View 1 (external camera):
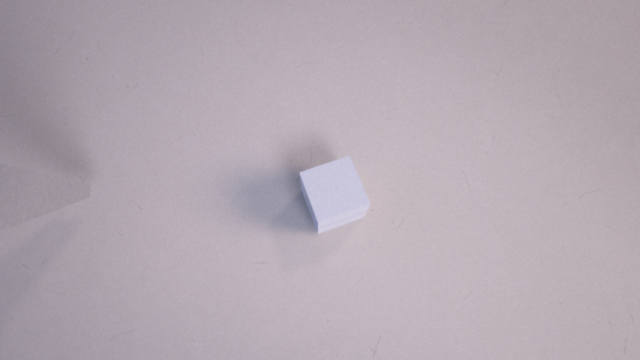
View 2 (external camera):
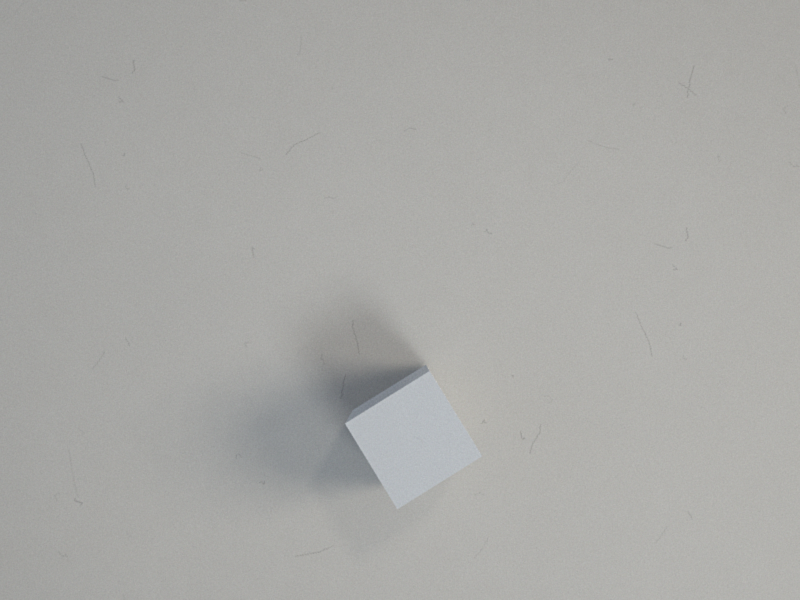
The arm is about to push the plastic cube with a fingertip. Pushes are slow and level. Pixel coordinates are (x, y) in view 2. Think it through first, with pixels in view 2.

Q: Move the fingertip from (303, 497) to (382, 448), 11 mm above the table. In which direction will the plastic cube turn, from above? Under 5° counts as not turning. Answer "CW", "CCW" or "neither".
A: Center of mass: (412, 431)
The line of the push goes through the center of mass.
That leaves almost no lever to turn it.
Answer: neither
